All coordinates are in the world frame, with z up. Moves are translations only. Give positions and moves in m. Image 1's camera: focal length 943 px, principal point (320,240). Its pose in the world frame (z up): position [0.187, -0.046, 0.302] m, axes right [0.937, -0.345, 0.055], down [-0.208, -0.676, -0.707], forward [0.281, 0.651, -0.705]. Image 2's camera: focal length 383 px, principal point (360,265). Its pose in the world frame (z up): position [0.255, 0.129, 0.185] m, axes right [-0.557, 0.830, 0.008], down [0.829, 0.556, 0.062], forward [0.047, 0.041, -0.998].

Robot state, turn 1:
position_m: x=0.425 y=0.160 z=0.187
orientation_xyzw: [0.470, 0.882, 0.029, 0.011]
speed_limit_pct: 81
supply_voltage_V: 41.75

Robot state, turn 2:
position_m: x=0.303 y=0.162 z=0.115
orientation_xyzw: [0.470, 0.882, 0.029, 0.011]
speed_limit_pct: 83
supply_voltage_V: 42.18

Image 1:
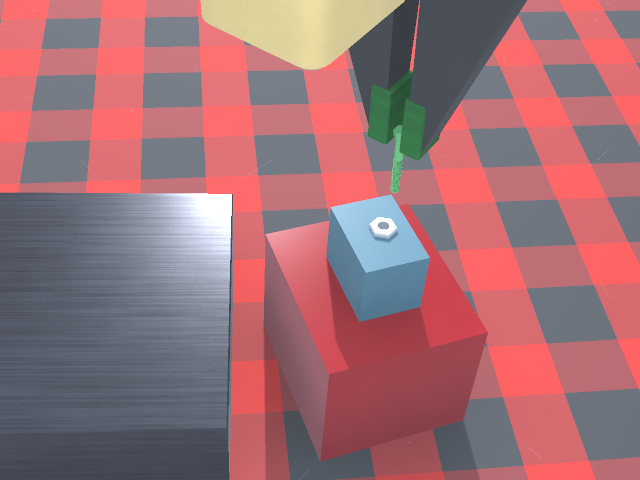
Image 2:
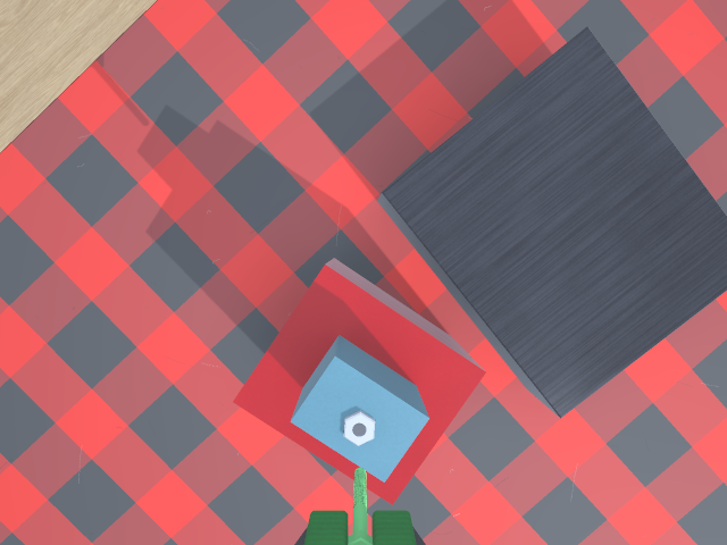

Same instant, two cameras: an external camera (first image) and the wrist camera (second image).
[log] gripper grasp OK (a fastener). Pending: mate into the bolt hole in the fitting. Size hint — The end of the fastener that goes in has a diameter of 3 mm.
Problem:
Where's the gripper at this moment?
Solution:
x=0.303 y=0.162 z=0.115

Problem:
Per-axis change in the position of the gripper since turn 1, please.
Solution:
x=-0.122 y=0.002 z=-0.072

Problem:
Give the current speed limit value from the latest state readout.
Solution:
83%

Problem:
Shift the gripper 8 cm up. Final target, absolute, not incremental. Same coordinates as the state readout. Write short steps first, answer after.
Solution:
Now at x=0.303 y=0.162 z=0.115
Move by x=0.000 y=0.000 z=0.080
x: 0.303 + 0.000 = 0.303
y: 0.162 + 0.000 = 0.162
z: 0.115 + 0.080 = 0.195
=> x=0.303 y=0.162 z=0.195

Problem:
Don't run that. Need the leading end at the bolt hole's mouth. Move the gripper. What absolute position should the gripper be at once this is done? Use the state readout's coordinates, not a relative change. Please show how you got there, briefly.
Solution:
Now at x=0.303 y=0.162 z=0.115
Move by x=-0.004 y=-0.003 z=-0.013
x: 0.303 - 0.004 = 0.299
y: 0.162 - 0.003 = 0.159
z: 0.115 - 0.013 = 0.102
=> x=0.299 y=0.159 z=0.102
